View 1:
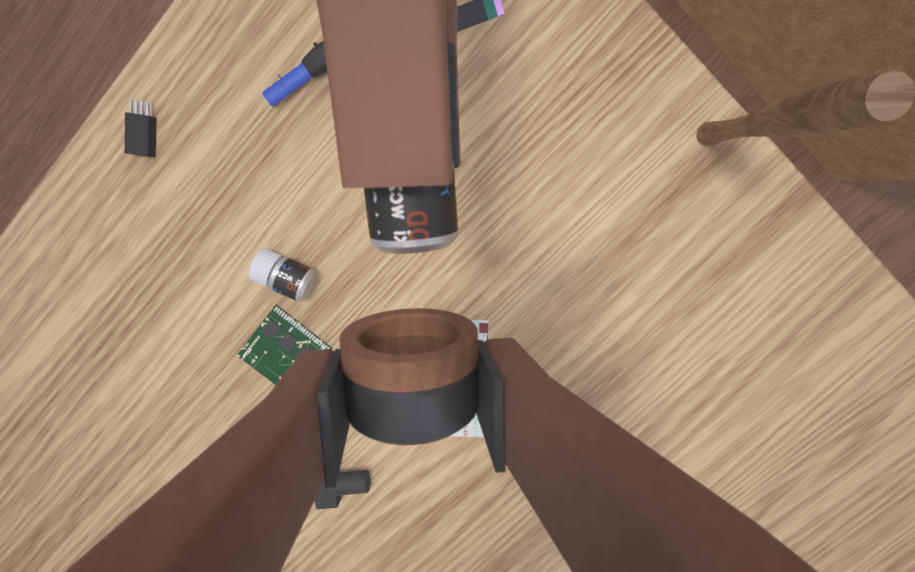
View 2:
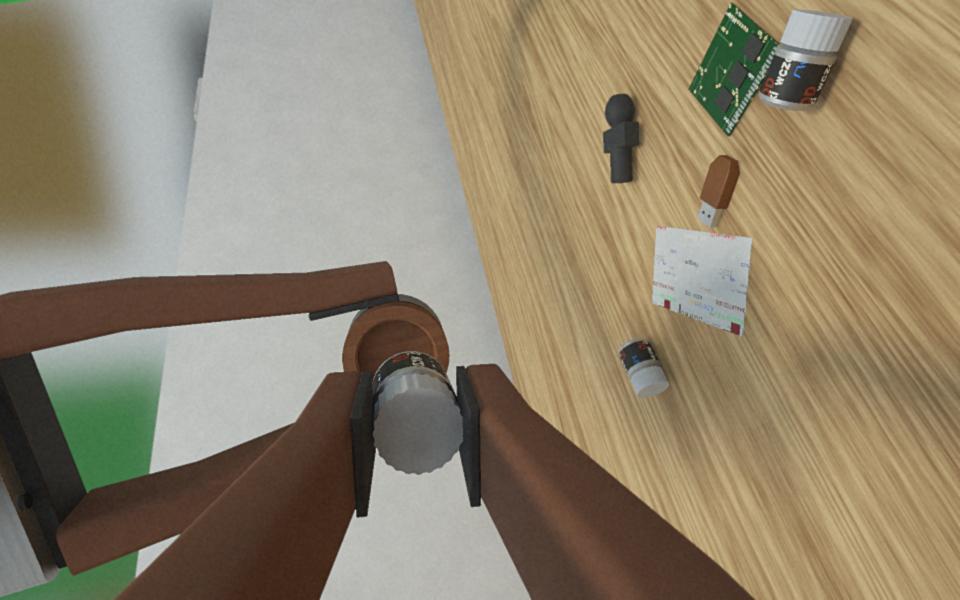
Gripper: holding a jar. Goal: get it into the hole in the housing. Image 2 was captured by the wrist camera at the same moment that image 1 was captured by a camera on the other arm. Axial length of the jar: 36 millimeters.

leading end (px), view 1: (415, 245)
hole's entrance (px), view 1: (409, 331)
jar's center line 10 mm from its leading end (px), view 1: (411, 208)
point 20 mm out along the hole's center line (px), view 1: (405, 260)
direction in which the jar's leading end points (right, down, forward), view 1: [0.07, 0.96, 0.27]
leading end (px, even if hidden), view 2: (410, 386)
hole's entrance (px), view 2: (396, 357)
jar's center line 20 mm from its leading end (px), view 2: (414, 408)
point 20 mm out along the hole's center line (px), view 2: (397, 377)
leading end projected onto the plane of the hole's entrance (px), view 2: (408, 362)
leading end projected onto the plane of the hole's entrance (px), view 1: (418, 326)

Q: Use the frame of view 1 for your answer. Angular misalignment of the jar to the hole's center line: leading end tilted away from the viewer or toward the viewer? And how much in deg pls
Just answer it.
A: 2° toward

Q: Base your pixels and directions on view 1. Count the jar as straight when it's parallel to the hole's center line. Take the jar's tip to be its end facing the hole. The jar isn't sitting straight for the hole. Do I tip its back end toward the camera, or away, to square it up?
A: Toward

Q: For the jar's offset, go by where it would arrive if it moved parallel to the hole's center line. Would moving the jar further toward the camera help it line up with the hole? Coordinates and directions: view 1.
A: Yes

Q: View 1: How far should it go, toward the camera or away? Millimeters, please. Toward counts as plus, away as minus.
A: +3.6 mm

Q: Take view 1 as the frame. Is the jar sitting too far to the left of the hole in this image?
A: No

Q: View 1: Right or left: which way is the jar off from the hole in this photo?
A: It's off to the right.
